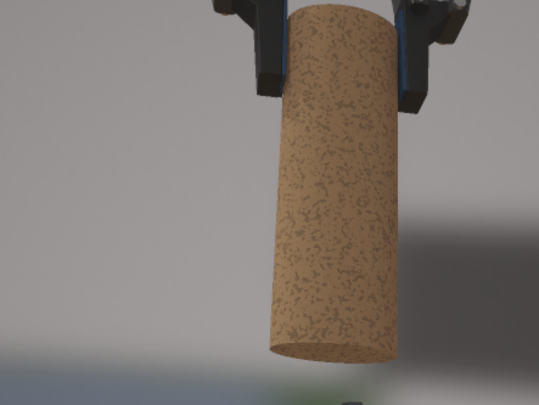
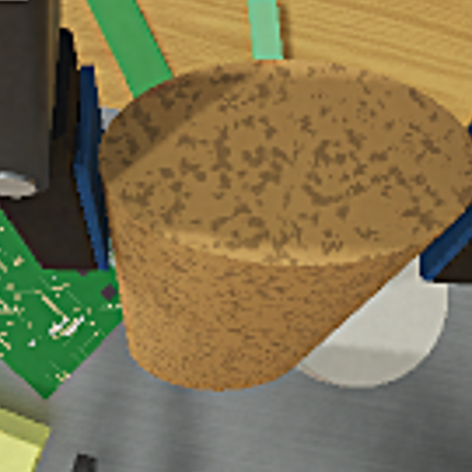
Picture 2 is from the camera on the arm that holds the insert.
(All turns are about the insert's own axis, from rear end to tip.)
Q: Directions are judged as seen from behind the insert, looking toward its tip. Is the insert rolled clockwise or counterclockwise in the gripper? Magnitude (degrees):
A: counterclockwise, 1.5°

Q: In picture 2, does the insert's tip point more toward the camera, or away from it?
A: away
